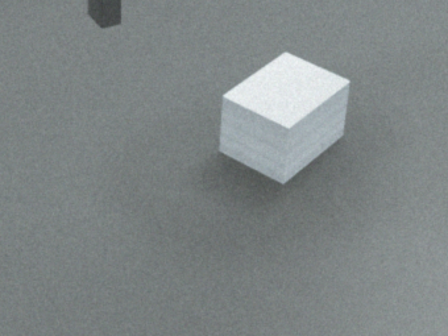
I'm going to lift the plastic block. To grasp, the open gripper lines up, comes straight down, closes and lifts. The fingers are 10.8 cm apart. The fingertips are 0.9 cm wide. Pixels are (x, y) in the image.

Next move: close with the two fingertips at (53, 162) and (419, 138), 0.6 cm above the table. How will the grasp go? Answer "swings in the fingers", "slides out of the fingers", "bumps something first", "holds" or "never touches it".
slides out of the fingers
